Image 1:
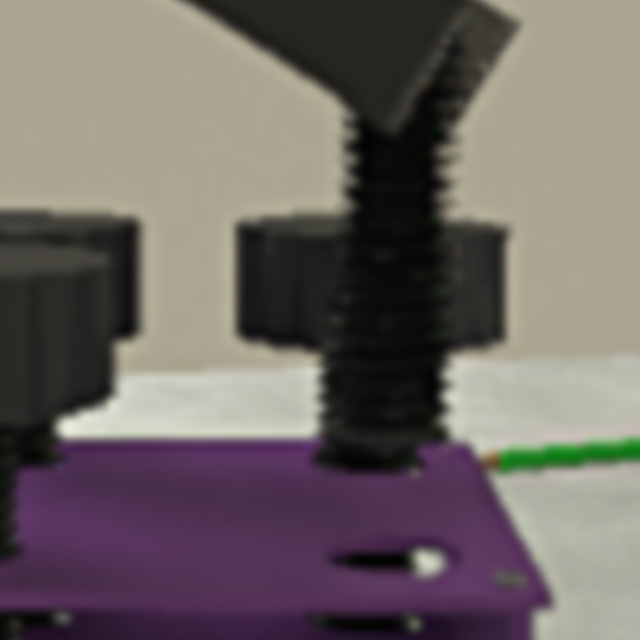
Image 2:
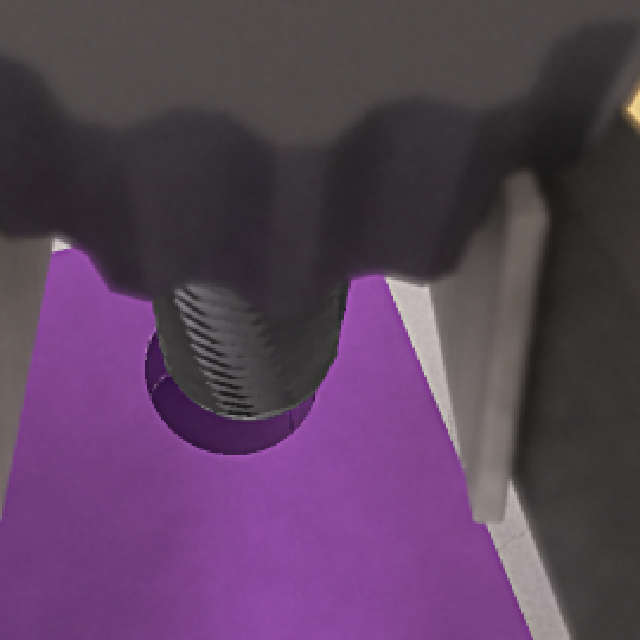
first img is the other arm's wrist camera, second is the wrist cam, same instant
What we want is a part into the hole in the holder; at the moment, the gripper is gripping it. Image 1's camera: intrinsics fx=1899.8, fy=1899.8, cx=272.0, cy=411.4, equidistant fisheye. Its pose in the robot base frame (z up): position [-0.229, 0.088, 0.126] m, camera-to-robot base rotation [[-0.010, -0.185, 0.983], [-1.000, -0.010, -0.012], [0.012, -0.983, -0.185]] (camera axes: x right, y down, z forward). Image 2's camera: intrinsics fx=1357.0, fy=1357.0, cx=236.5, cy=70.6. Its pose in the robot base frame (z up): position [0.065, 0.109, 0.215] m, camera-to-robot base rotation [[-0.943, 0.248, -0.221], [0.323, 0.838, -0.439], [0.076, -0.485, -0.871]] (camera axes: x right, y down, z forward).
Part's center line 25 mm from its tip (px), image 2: [250, 247]
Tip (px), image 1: [384, 438]

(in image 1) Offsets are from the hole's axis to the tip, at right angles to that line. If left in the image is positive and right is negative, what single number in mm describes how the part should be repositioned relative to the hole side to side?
-1.7 mm

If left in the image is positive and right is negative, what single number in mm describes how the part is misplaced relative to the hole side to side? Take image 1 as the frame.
+1.7 mm
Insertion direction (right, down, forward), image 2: [-0.08, 0.49, 0.87]

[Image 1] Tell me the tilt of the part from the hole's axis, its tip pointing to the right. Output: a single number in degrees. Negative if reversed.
-1
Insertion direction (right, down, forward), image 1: [-0.01, 0.98, 0.18]
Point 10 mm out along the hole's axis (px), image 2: [238, 340]
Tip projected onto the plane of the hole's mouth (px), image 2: [236, 379]
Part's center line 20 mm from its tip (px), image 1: [391, 299]
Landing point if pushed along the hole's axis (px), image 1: [381, 554]

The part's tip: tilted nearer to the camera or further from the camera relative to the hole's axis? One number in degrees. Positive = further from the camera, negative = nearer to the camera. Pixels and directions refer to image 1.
-4

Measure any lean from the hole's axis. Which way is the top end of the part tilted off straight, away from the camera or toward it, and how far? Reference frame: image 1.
Away from the camera, 4 degrees
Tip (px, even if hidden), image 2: [248, 334]
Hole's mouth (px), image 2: [232, 366]
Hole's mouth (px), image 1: [393, 554]
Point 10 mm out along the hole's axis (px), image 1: [395, 487]
